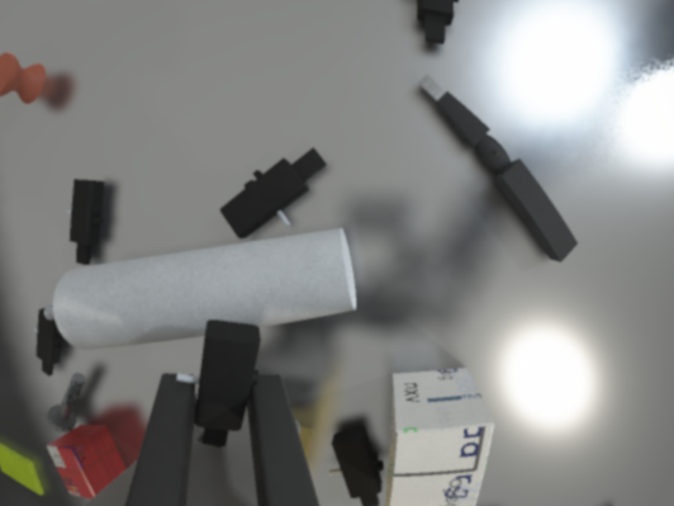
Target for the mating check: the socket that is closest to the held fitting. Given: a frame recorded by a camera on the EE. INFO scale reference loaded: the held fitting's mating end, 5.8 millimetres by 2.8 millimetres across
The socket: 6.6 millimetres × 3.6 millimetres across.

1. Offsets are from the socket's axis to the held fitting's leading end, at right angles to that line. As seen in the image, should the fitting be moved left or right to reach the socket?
Left
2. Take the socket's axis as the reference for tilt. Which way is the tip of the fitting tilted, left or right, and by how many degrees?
Left, 5 degrees
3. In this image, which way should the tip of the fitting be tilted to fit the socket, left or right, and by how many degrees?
Right, 5 degrees
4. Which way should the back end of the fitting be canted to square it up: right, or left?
It should be canted left.
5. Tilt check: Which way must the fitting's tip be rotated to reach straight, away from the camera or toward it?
The tip must be rotated 10° toward the camera.
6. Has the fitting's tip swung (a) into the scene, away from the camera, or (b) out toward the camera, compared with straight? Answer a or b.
a
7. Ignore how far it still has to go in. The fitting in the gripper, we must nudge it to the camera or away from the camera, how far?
Away from the camera, 2.6 mm.
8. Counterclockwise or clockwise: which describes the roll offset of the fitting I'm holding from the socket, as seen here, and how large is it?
Counterclockwise, 23°.
